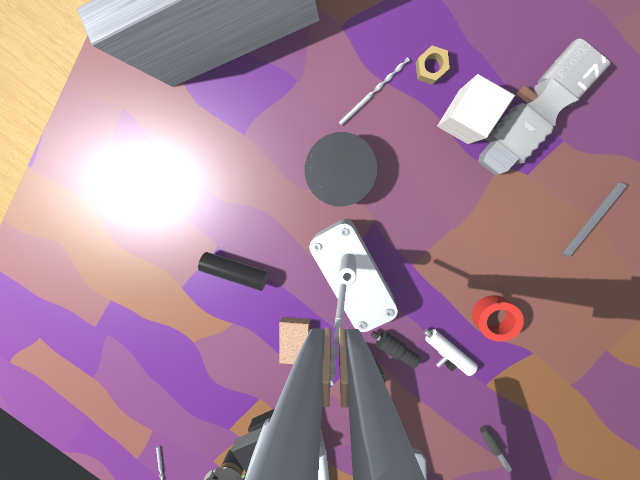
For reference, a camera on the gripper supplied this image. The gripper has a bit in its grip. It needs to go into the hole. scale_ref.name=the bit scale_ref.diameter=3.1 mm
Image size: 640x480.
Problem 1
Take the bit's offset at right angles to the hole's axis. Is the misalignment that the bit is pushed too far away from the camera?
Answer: Yes

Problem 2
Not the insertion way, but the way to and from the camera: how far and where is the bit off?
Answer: 1.5 mm too far from the camera

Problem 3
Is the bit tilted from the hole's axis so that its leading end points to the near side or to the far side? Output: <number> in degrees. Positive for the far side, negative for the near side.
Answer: -19

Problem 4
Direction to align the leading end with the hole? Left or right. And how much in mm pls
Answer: 1.6 mm right

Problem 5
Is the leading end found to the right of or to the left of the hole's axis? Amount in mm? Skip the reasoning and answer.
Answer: 1.6 mm left
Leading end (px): (343, 285)
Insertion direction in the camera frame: [0.12, -0.20, 0.97]
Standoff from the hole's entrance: 9.8 mm
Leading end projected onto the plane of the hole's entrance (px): (343, 279)
